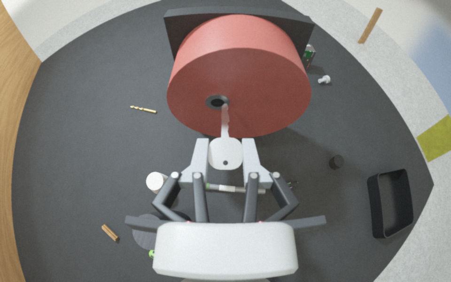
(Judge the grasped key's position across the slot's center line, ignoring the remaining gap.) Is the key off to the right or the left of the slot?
It's off to the right.
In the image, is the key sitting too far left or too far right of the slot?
Right
